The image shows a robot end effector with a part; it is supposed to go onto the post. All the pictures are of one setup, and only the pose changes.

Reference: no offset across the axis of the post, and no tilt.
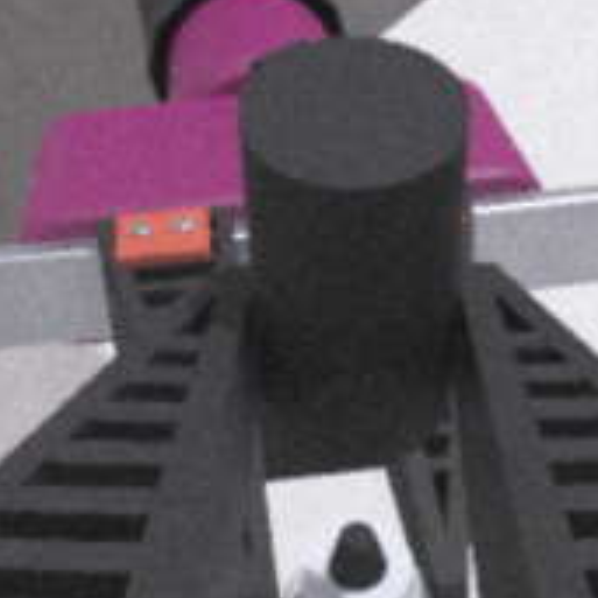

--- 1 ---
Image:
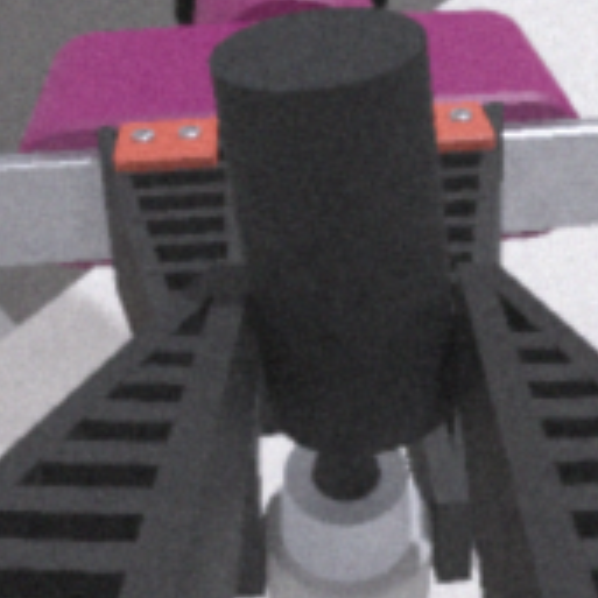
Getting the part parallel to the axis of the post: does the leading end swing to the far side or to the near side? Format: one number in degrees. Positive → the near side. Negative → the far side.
-16

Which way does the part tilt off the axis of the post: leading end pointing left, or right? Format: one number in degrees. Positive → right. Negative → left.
6

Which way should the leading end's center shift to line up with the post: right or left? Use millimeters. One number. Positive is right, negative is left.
-2.1
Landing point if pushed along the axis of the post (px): (364, 434)

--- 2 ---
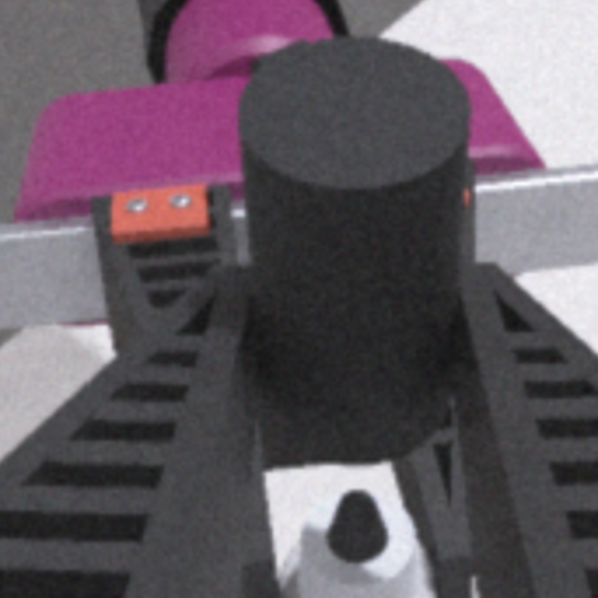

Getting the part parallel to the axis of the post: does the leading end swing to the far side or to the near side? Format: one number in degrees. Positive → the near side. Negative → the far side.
1

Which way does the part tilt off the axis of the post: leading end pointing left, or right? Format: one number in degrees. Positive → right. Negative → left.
0

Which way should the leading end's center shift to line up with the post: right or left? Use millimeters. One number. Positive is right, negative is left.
0.0
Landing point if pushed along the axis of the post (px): (357, 506)

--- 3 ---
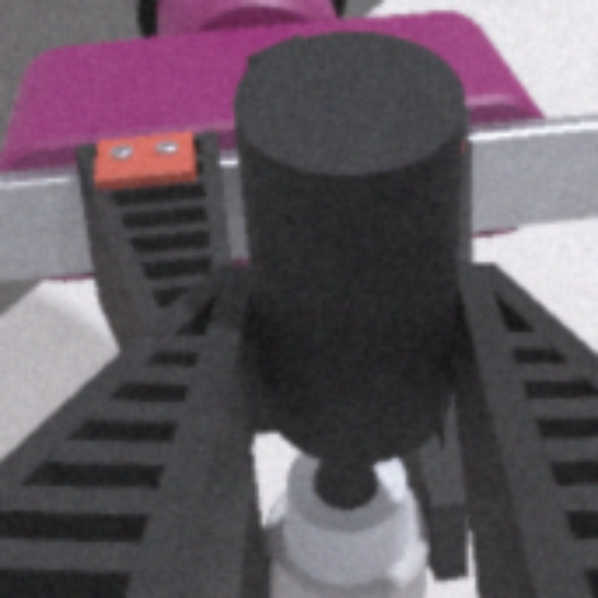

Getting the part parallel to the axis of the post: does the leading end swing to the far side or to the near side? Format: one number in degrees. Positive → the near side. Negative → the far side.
-2

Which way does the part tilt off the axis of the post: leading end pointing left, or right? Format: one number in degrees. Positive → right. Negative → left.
1

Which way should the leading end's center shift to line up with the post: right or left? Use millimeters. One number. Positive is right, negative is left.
-1.4
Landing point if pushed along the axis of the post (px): (357, 453)

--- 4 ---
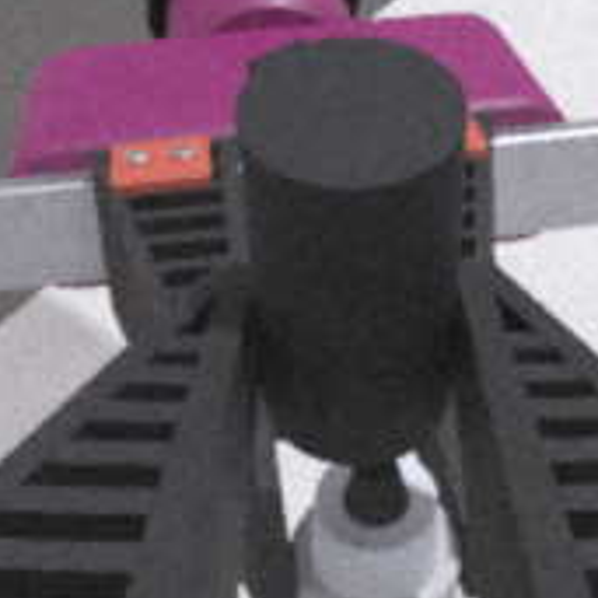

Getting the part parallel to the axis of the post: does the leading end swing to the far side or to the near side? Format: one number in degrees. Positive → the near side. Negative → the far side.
0

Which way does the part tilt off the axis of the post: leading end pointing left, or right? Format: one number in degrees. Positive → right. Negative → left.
0

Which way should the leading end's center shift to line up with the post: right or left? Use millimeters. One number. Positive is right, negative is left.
2.1
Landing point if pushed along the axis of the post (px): (357, 438)

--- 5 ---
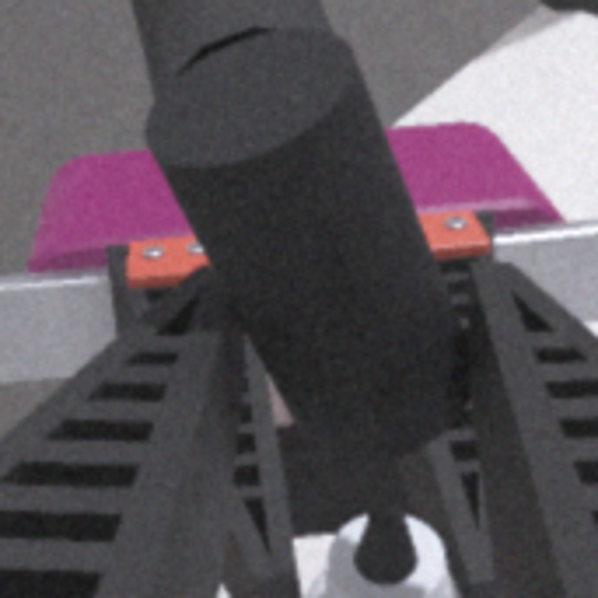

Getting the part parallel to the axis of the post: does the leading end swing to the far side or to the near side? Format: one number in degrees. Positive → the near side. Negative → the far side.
0

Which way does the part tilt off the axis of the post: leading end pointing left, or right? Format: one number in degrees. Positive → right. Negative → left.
18

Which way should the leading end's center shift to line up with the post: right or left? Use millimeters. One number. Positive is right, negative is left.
0.4
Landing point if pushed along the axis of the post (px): (383, 511)

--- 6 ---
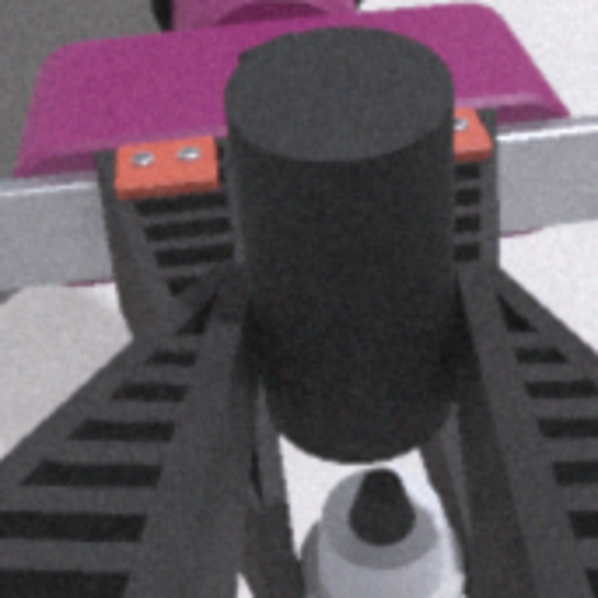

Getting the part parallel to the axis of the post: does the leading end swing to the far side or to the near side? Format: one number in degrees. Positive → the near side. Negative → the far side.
-6

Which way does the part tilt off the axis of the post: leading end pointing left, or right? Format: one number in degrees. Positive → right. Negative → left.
2

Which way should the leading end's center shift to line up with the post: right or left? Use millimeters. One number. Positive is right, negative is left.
2.3
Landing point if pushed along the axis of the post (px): (361, 454)

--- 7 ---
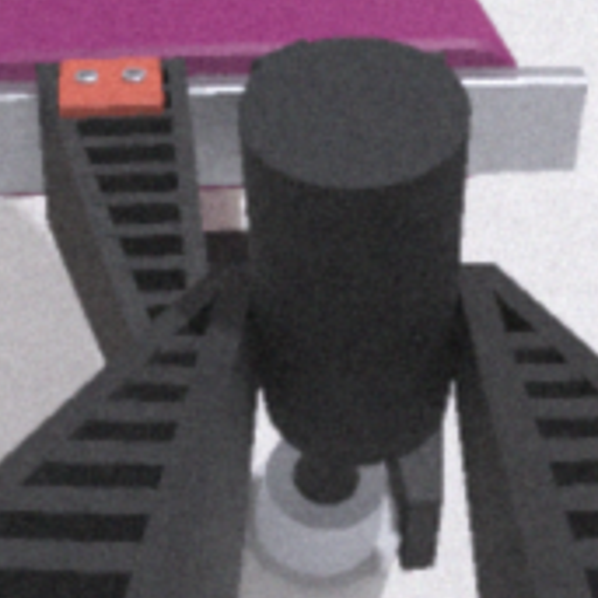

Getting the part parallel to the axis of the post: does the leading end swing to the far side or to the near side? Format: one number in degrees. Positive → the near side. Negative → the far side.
-5

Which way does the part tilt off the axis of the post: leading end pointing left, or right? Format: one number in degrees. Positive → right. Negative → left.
7

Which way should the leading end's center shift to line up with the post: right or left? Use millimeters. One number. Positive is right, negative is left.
-1.5
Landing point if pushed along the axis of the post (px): (348, 430)
